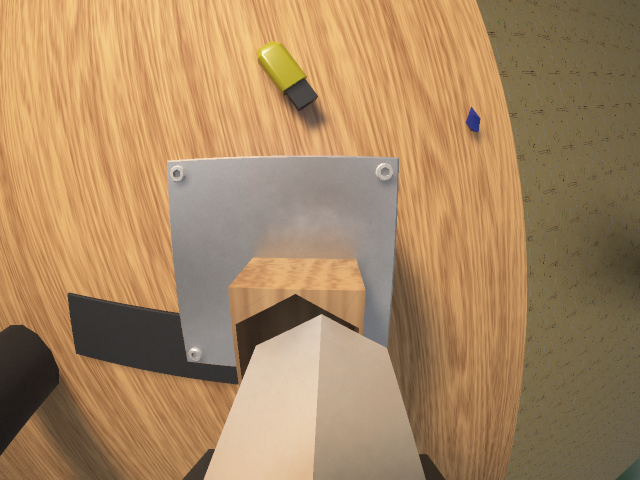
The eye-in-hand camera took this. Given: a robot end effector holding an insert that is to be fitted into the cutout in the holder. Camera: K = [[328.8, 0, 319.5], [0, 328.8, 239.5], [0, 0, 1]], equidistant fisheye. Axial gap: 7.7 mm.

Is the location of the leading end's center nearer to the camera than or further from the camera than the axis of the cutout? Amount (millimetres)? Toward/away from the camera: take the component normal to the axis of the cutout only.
Further, 1.5 mm
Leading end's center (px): [320, 378]
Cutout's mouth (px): [296, 357]
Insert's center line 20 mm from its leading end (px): [318, 426]
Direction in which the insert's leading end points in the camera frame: [0.03, -0.21, 0.98]
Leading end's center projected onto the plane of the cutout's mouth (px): [321, 364]
